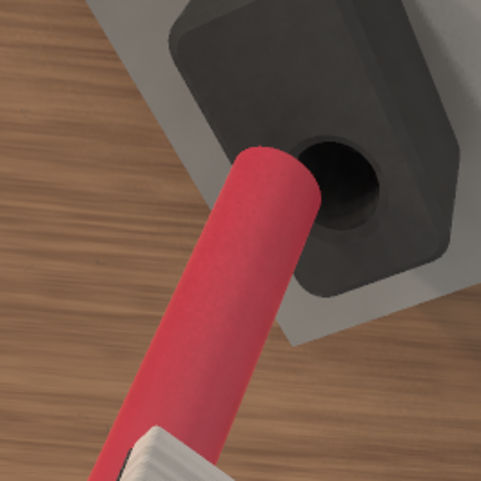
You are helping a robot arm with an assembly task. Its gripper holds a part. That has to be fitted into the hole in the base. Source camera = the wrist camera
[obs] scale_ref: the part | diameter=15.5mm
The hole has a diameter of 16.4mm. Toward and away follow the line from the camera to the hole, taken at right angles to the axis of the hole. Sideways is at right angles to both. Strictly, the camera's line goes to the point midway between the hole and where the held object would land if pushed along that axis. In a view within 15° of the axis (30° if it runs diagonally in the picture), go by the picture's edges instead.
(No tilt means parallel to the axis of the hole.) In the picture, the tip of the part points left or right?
right
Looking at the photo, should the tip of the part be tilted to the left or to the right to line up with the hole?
To the left.
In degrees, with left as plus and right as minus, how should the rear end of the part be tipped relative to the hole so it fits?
-2°
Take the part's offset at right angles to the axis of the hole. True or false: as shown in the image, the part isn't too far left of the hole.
False
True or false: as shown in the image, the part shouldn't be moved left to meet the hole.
True
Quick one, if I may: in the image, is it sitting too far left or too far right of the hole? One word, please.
left
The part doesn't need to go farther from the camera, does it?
Yes, it does.
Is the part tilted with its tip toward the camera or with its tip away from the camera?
It's tilted 20° with its tip toward the camera.
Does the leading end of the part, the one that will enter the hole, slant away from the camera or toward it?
toward
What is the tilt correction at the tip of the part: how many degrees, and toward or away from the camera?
20° away from the camera
